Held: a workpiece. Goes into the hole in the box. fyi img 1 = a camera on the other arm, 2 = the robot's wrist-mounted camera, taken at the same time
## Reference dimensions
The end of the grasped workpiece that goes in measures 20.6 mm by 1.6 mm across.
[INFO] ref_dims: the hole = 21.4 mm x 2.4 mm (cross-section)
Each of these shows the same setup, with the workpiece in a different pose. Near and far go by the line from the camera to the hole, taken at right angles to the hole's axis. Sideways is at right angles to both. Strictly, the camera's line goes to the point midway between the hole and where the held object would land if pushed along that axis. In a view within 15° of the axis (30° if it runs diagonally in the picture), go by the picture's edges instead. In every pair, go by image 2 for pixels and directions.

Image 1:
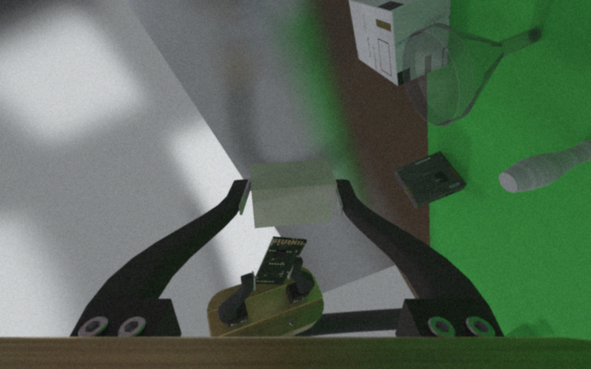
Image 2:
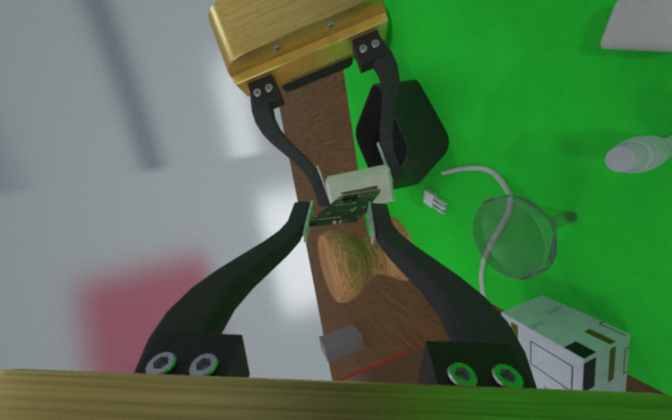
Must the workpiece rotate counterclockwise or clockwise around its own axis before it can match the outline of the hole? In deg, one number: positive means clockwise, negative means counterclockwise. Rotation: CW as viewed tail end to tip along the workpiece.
0
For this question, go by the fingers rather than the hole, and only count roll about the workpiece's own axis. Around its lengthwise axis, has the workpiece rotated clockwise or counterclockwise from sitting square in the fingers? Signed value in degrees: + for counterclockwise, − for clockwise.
13
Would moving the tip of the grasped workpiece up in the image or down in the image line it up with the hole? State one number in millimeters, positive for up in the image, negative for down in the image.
-2.2
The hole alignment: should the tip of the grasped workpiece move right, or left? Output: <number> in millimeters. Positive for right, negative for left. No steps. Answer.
0.0

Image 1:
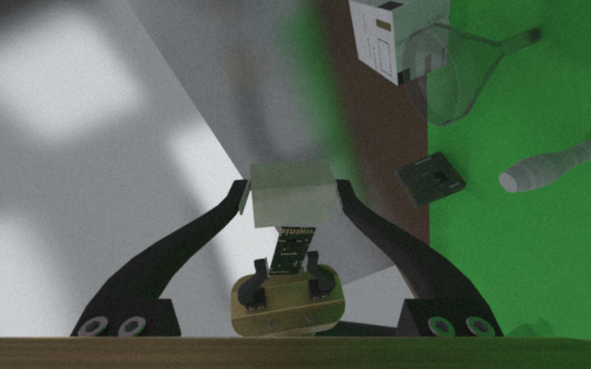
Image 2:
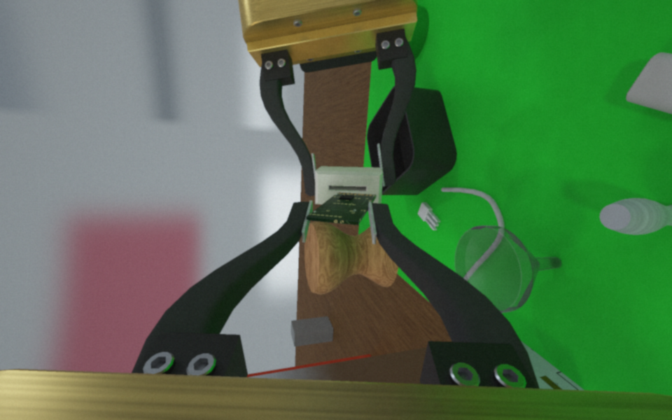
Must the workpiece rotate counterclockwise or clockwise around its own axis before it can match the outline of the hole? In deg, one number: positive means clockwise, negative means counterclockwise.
0
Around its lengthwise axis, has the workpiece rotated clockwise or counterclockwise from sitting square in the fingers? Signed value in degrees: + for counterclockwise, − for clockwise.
0
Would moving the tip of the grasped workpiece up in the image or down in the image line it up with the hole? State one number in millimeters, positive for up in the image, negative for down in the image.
1.0
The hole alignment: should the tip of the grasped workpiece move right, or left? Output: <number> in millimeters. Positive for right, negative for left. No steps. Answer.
-5.6

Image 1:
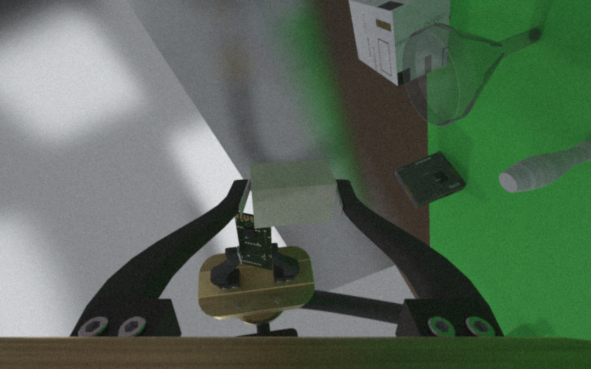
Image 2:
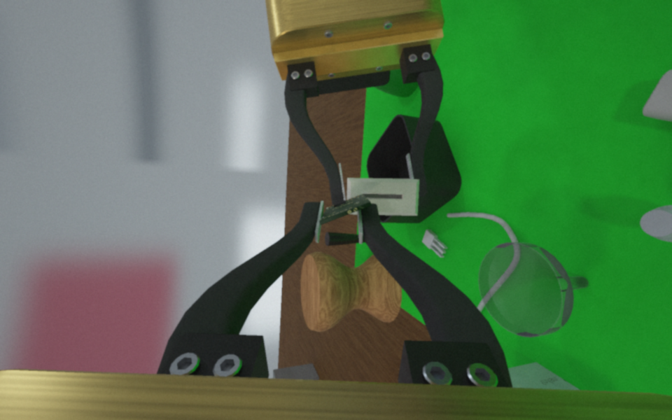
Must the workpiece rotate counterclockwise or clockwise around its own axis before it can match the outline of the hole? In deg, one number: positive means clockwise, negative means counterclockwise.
22
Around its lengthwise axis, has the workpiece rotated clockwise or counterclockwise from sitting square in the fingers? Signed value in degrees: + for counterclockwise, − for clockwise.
22
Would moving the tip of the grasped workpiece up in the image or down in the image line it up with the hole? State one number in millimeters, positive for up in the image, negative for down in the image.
3.0
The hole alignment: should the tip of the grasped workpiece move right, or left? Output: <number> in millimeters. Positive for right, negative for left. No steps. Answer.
20.0

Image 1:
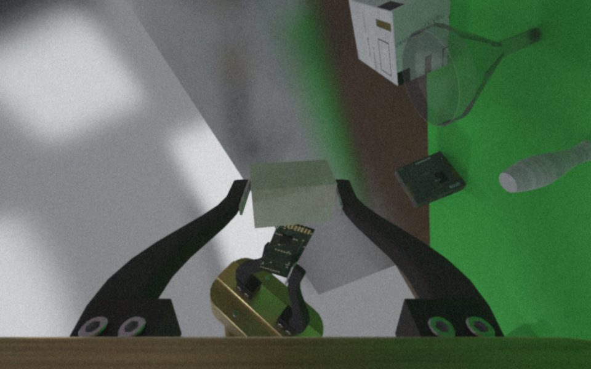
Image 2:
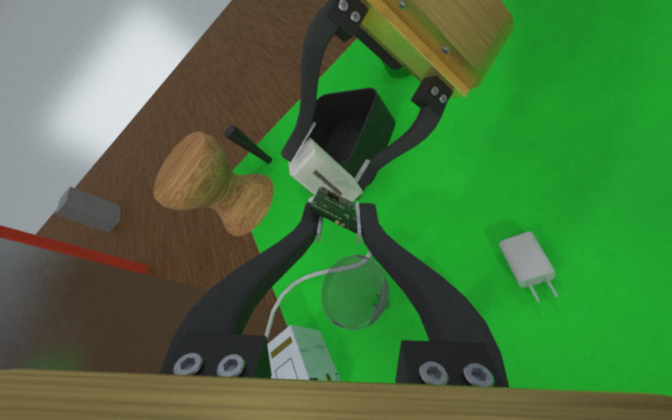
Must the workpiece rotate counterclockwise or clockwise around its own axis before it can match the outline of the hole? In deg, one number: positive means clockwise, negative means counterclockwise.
16
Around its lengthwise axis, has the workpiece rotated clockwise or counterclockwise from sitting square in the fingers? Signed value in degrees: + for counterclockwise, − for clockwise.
-27
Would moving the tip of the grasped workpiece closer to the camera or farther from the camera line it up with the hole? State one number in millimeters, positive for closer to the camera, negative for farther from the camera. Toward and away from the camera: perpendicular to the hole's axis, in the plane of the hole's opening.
4.2
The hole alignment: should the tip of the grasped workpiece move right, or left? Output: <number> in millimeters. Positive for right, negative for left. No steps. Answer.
-1.7
